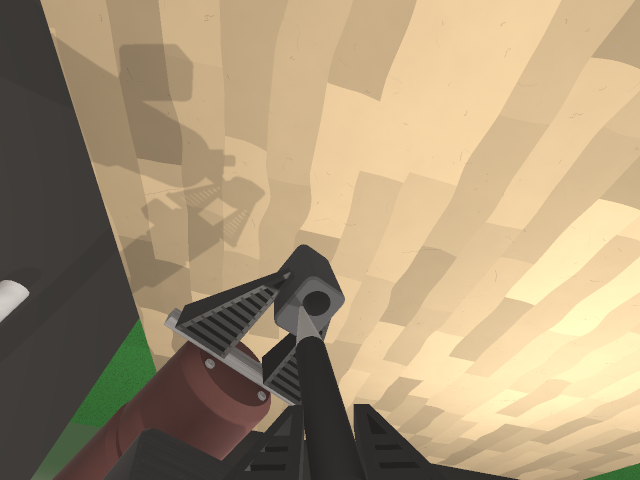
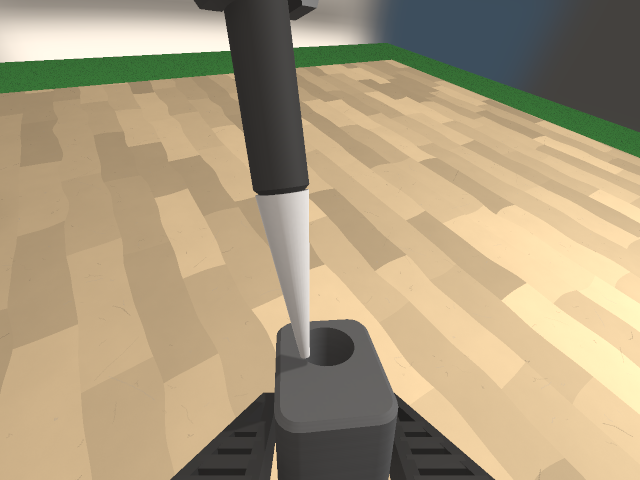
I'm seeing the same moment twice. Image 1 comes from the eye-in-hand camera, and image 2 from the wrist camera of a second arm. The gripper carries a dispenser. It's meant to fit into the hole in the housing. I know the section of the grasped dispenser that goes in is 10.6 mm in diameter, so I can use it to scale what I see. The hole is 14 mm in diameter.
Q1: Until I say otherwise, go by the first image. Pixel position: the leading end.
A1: (301, 308)
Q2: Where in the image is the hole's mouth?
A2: (316, 303)
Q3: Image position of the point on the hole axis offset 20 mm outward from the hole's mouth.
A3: (323, 328)
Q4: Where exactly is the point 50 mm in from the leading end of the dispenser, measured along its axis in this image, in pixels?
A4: (315, 371)
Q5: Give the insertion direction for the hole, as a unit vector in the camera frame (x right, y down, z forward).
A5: [-0.15, -0.34, 0.93]
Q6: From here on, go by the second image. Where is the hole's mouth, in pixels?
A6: (325, 345)
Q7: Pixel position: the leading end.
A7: (305, 355)
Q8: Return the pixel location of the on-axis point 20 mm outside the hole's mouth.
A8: (327, 271)
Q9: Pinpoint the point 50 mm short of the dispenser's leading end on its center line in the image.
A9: (272, 119)
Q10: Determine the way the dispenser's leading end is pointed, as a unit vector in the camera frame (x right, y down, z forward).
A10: [0.11, 0.97, 0.24]
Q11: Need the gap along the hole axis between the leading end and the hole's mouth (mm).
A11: 2 mm
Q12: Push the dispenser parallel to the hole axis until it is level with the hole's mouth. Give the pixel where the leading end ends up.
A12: (305, 362)
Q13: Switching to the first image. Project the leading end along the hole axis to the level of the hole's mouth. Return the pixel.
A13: (301, 306)
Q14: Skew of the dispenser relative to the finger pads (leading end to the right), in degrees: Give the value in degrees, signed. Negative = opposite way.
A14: -8
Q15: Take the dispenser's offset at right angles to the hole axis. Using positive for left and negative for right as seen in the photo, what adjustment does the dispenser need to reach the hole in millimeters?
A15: -7 mm
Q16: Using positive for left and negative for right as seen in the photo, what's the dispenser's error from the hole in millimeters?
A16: +7 mm
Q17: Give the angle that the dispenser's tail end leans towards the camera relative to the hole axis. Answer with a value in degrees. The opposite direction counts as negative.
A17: 9
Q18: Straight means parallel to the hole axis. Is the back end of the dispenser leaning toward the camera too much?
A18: Yes
